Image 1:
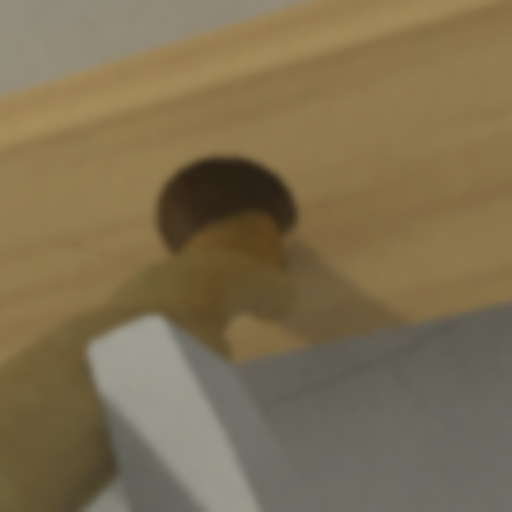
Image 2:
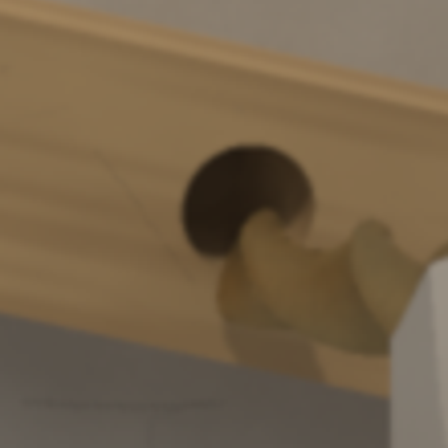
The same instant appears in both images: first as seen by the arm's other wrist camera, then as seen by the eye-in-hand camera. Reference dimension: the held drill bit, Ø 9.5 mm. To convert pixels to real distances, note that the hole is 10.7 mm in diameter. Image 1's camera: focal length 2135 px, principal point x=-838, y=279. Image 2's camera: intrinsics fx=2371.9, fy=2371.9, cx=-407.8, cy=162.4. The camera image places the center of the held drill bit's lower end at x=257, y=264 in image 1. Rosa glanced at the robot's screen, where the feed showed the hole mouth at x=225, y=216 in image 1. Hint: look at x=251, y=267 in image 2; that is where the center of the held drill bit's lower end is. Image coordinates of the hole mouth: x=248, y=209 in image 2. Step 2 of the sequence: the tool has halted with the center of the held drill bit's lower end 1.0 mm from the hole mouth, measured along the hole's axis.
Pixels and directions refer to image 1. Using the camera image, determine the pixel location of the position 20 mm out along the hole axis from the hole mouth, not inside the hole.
x=190, y=300
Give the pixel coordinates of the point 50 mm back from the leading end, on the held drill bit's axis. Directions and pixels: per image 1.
x=99, y=389
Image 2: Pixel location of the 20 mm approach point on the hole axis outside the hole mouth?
x=324, y=270
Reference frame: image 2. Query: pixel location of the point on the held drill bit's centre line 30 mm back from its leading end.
x=386, y=290
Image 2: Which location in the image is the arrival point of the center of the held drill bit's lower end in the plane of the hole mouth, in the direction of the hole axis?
x=247, y=264
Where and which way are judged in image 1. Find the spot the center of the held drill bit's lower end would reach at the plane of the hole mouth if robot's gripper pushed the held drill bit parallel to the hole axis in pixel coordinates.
x=258, y=260
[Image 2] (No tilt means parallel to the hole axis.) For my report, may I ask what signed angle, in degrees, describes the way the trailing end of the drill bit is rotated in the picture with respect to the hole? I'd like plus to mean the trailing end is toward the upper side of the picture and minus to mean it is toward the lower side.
+11°
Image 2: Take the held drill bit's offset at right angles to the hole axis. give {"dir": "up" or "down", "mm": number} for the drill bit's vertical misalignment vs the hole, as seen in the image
{"dir": "down", "mm": 4.5}
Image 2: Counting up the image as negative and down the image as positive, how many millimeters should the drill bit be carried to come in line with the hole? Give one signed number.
-4.5 mm
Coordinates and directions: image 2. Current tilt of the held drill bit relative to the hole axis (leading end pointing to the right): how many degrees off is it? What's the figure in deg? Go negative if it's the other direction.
-1
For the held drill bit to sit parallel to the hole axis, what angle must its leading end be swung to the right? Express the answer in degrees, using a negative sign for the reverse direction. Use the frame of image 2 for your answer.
1
